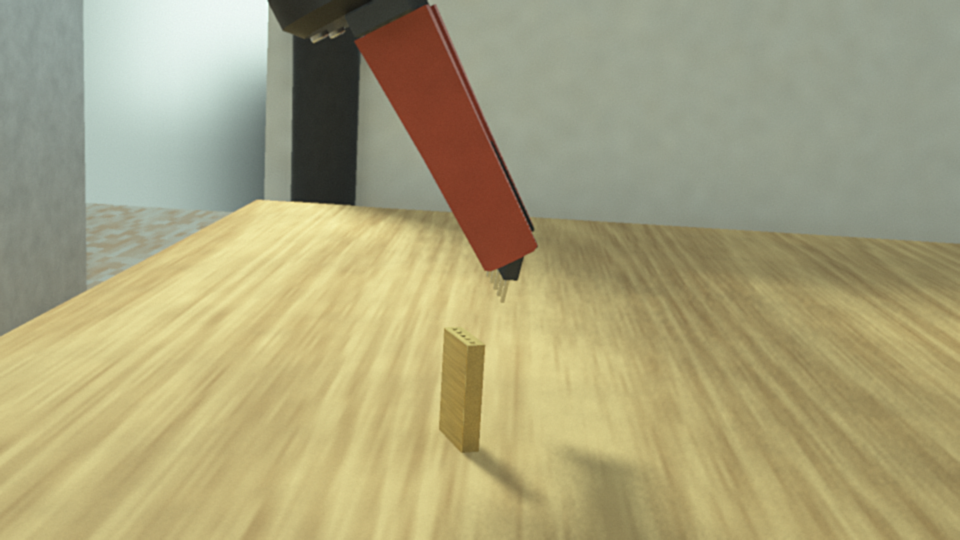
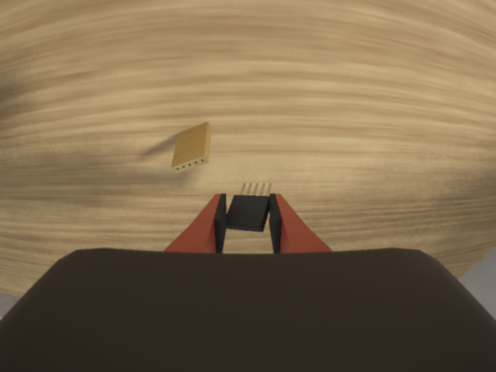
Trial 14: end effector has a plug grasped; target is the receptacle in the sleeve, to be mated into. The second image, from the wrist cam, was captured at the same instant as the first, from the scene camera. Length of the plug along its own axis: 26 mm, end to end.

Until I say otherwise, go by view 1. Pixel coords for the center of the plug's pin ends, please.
(495, 289)
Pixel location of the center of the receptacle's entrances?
(464, 335)
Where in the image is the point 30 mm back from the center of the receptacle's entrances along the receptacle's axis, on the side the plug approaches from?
(470, 225)
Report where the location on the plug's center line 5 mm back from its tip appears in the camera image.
(498, 274)
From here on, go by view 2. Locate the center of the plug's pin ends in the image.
(257, 183)
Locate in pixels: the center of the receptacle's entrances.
(189, 165)
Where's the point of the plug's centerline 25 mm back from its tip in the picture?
(243, 227)
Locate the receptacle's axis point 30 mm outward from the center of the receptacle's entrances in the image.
(182, 213)
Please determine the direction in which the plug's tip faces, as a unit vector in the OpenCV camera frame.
[0.28, -0.79, 0.55]
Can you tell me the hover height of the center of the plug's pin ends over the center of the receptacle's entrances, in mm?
6.2 mm
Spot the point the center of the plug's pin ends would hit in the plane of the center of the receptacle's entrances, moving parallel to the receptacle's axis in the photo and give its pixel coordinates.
(256, 174)
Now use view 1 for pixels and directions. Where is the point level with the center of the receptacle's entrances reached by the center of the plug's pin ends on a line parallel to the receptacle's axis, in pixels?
(493, 309)
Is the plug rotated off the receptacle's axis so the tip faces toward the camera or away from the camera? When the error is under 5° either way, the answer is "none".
away
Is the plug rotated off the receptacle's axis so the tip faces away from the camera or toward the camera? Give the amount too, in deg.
away, 19.0°
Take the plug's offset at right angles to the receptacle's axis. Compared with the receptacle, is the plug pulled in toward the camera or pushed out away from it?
Pushed out
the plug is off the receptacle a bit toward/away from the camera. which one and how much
away, 33.5 mm
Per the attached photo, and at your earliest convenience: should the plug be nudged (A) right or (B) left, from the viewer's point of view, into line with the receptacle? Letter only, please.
B
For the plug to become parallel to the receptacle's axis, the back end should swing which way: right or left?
left
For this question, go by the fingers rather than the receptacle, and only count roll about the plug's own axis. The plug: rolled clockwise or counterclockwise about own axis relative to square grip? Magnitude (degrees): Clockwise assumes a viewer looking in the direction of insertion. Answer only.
counterclockwise, 20.3°
